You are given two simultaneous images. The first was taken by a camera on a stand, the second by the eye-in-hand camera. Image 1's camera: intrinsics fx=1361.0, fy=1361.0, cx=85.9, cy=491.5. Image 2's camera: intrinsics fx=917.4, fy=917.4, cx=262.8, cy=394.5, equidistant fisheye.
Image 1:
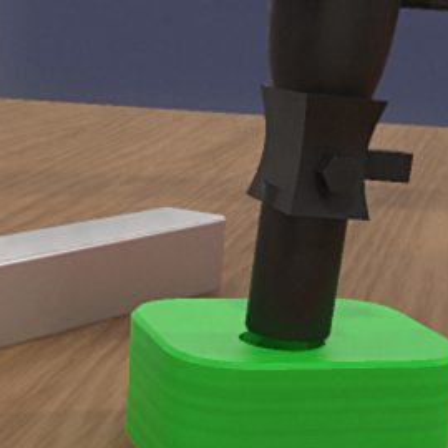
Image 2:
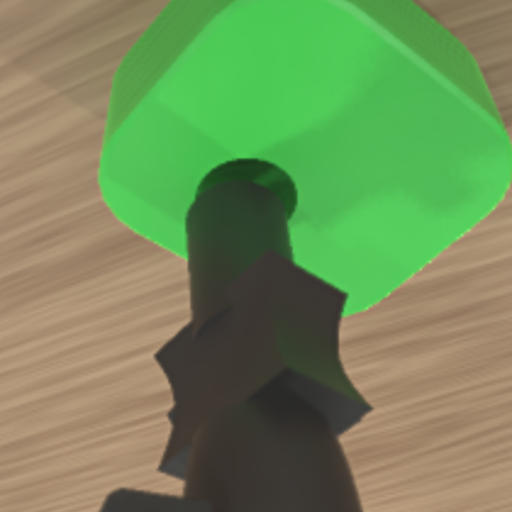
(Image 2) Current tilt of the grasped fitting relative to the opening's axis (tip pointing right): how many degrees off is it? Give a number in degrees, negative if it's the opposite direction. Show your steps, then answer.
Tip at (235, 217)
30 mm back along its center line: (255, 386)
If it were straight, that would be at (241, 382)
The difference has a component of 14.2 px right
At about 8.59 px/mm, that's 14.2 / 8.59 = 1.7 mm
Its rear end leans asin(1.7 / 30) = 3° that way, so its tip points left
Final answer: -3
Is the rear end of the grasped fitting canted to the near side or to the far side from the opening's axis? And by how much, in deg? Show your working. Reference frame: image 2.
Tip at (235, 217)
30 mm back along its center line: (255, 386)
If it were straight, that would be at (241, 382)
The difference has a component of 4.5 px to the far side
At about 5.52 px/mm, that's 4.5 / 5.52 = 0.8 mm
Its rear end leans asin(0.8 / 30) = 2° that way, so its tip points to the near side
Final answer: 2° to the far side
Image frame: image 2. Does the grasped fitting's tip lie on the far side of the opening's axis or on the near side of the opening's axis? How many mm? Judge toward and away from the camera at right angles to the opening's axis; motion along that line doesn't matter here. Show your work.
Image 2: tip at (235, 217), opening at (246, 199)
Image 1: tip at (286, 332), opening at (281, 339)
Let g be the gap along the axis, d the offset away from image 2's camera, and s the offset to the right in image 2
s ≈ -1.6 mm
In image 2 it looks 2.4 mm out along the axis: 0.62 g + 0.78 d + 0.01 s = 2.4
In image 1 it looks 1.2 mm out along the axis: 0.97 g - 0.12 d + 0.21 s = 1.2
Solving: g = 1.8 mm, d = 1.7 mm
Final answer: 1.7 mm to the far side
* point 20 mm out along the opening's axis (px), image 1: (293, 217)
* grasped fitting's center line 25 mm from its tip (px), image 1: (309, 177)
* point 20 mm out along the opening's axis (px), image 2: (251, 300)
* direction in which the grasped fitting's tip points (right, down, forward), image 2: [-0.10, -0.79, 0.61]
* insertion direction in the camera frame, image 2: [-0.04, -0.77, 0.63]
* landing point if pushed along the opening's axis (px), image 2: (235, 209)
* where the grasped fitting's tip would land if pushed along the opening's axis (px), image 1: (285, 343)
